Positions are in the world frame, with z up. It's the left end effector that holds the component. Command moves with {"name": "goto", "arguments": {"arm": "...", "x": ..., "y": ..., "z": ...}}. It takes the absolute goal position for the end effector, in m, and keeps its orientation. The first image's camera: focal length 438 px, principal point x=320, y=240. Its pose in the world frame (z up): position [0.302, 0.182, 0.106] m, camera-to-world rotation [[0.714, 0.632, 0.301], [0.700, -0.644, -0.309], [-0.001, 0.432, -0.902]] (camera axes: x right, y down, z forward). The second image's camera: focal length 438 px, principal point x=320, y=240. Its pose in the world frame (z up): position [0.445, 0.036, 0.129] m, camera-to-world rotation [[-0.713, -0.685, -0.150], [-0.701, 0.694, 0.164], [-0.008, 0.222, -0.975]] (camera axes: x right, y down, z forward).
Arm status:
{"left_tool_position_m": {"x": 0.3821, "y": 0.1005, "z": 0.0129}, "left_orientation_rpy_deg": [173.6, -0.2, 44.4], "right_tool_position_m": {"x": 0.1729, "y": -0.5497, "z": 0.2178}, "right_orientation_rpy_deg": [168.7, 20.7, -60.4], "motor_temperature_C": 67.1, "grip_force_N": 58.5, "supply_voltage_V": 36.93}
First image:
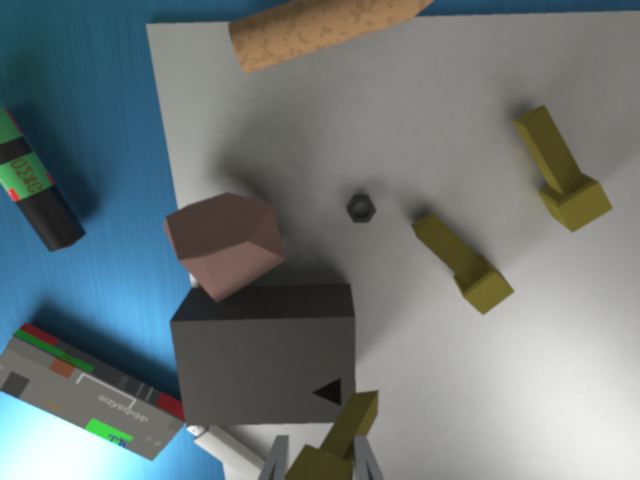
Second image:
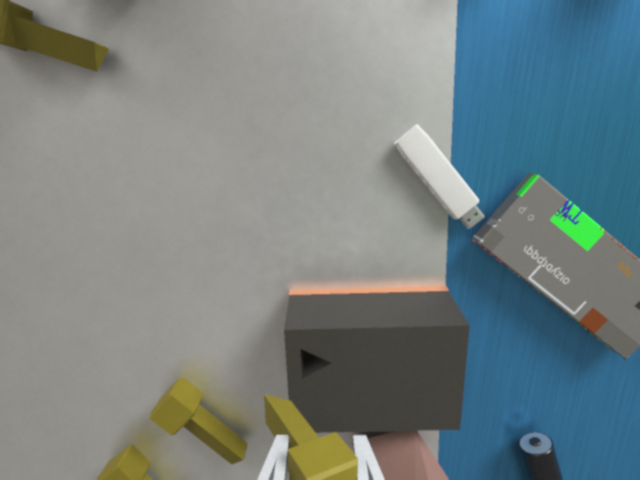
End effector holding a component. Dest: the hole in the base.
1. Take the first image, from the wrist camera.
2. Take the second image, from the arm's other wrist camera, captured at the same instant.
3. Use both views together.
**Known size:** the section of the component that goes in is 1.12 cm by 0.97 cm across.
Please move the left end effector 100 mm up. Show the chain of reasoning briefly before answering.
Now at {"x": 0.3821, "y": 0.1005, "z": 0.0129}
Move by {"x": 0.0000, "y": 0.0000, "z": 0.1000}
x: 0.3821 + 0.0000 = 0.3821
y: 0.1005 + 0.0000 = 0.1005
z: 0.0129 + 0.1000 = 0.1129
=> {"name": "goto", "arguments": {"arm": "left", "x": 0.3821, "y": 0.1005, "z": 0.1129}}
